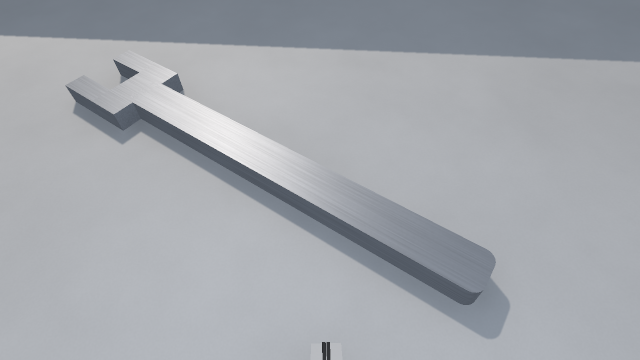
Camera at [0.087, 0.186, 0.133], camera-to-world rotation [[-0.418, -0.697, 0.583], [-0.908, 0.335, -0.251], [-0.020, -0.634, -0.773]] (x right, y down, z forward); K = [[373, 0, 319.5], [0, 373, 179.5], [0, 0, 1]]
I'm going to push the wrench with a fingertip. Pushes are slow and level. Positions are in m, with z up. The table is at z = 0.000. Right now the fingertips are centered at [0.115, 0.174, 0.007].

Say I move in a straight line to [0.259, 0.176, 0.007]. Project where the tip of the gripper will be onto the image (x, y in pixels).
[209, 99]

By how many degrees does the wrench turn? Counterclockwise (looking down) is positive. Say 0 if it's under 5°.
0
